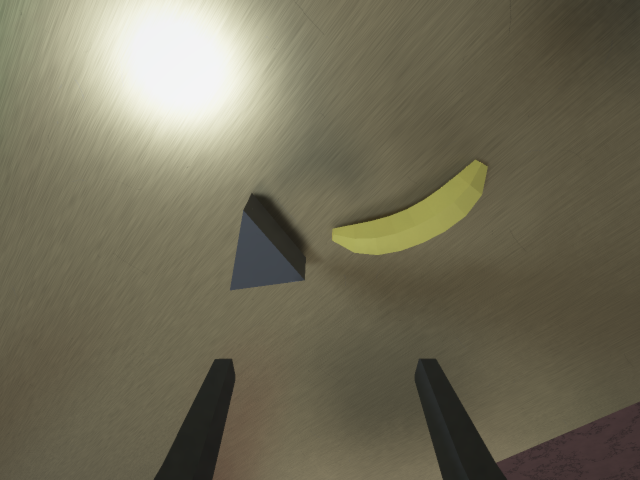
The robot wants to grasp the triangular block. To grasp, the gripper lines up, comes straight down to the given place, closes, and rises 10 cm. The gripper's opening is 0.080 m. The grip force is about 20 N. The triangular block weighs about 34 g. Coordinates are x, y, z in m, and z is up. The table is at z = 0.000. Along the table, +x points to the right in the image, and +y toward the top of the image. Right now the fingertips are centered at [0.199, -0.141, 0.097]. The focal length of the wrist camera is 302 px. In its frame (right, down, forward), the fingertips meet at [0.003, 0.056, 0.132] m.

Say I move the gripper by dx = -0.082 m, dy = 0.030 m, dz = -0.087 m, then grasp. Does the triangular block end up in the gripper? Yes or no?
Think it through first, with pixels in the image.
Open fingertips: [128, 217] and [255, 218]
Their height above the table: 0.010 m
Way in: a finger hits the triangular block at [261, 238].
Answer: No

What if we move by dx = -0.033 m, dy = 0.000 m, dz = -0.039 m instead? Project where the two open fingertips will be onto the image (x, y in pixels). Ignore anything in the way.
[190, 305] and [337, 306]

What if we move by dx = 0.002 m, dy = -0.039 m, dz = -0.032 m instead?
[259, 363] and [393, 362]
